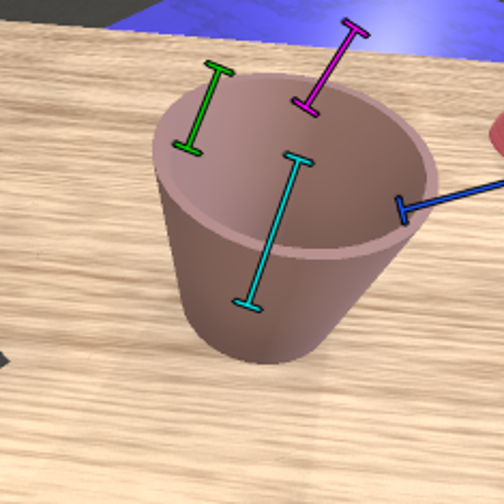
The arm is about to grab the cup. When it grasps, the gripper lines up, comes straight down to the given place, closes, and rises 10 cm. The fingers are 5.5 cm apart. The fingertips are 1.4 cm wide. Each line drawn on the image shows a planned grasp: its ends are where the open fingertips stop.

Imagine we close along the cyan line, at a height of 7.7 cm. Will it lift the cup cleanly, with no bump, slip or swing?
No
